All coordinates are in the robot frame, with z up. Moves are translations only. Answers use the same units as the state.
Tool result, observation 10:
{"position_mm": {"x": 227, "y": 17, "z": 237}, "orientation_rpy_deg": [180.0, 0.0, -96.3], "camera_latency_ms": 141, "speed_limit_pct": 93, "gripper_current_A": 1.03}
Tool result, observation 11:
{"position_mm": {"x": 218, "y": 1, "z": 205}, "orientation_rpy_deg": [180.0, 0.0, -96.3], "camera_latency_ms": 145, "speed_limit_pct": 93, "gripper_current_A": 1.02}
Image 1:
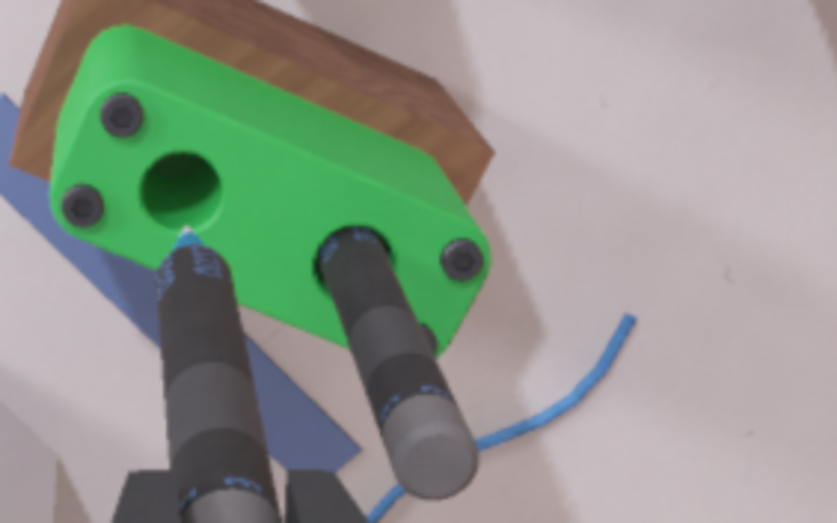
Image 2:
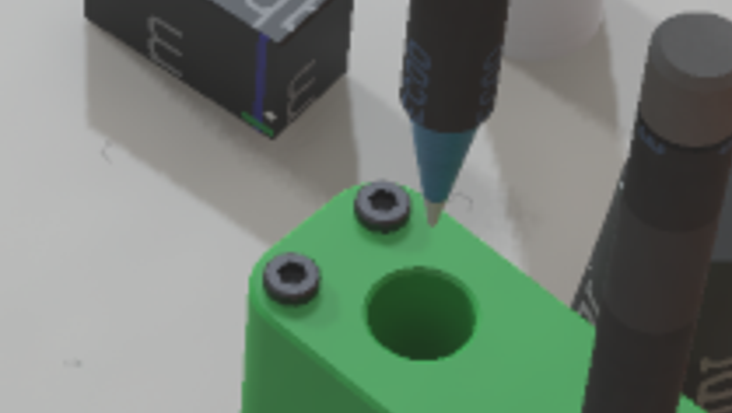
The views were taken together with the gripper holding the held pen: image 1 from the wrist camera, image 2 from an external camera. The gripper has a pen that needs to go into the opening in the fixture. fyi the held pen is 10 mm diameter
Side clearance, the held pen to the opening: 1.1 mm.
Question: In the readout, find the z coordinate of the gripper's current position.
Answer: 205 mm
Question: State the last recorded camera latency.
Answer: 145 ms
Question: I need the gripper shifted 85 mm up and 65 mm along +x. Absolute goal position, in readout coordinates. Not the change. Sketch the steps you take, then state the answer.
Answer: Now at {"x": 218, "y": 1, "z": 205}
Move by {"x": 65, "y": 0, "z": 85}
x: 218 + 65 = 283
y: 1 + 0 = 1
z: 205 + 85 = 290
Final answer: {"x": 283, "y": 1, "z": 290}
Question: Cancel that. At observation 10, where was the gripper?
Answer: {"x": 227, "y": 17, "z": 237}
